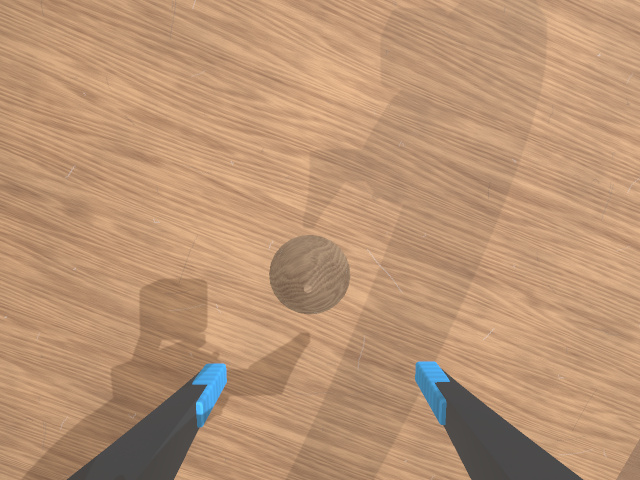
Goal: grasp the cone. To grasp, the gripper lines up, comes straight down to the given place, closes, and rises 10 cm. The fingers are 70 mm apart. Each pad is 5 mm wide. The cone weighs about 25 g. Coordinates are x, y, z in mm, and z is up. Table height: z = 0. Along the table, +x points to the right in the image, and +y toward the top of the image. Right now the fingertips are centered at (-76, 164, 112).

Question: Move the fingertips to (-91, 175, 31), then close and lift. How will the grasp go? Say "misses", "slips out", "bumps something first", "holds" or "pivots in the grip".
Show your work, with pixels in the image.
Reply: Open fingertips: (245, 283) and (349, 282)
Their height above the table: 31 mm
Way in: clear.
The fingers overlap it by 5 mm from their tips.
They meet a corner or a slope.
That's too steep for friction to hold.
Answer: slips out
